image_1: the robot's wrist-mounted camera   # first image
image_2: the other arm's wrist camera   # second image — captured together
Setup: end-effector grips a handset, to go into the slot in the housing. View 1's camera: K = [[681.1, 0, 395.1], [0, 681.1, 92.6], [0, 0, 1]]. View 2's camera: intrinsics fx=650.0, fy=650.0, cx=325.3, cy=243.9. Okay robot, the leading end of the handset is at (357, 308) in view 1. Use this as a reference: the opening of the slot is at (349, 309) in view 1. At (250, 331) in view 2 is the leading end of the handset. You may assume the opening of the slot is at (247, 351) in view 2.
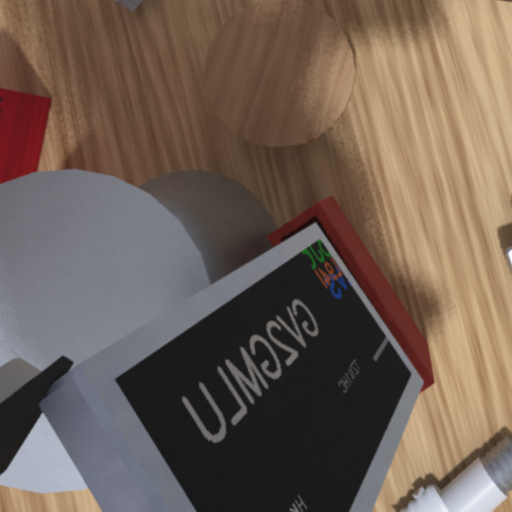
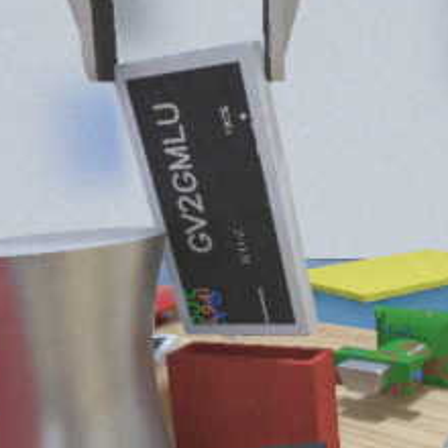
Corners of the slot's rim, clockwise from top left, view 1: (279, 239), (315, 215), (420, 380), (384, 405)
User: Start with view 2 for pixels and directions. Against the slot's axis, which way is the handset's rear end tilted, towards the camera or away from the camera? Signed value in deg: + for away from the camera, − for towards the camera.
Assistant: -11
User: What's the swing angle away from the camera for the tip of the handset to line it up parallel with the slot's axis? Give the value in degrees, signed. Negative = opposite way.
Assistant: -11
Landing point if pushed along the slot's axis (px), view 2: (252, 348)
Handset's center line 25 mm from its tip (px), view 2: (235, 267)
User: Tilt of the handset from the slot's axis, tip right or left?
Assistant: Right
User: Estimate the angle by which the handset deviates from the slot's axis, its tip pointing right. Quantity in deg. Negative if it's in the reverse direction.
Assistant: 8
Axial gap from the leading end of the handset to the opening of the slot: 6.5 mm
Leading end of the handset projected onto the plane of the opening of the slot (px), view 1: (358, 303)
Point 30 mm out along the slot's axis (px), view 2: (240, 268)
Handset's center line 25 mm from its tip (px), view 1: (329, 342)
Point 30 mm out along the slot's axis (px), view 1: (340, 335)
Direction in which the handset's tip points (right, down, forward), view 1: [0.21, -0.01, 0.98]
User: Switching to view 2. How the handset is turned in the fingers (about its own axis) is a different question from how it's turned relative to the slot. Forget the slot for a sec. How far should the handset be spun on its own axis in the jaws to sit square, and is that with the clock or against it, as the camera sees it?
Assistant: 21 degrees against the clock
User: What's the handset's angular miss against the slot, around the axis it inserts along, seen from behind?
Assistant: 2 degrees counterclockwise
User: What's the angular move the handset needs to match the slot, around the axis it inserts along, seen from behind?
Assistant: 2 degrees clockwise
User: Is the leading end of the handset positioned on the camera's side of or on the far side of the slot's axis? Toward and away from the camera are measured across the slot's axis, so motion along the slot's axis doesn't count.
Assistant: Far side
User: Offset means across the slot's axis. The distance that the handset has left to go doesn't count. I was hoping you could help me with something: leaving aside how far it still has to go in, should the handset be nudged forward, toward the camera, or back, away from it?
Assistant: forward
